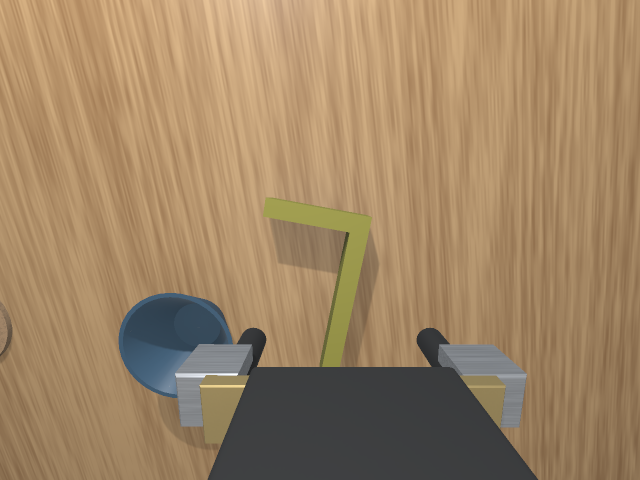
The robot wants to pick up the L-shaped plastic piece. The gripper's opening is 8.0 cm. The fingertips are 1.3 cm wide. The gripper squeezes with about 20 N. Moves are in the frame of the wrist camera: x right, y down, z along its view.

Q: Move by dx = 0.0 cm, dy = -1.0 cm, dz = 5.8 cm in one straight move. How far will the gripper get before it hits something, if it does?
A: All the way

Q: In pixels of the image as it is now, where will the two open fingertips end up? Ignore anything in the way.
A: [283, 296] and [388, 296]

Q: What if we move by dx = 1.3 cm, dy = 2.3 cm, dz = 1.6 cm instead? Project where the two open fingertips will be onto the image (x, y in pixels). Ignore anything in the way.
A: [293, 365] and [426, 366]

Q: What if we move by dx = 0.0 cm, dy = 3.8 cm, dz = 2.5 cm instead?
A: [274, 382] and [401, 382]
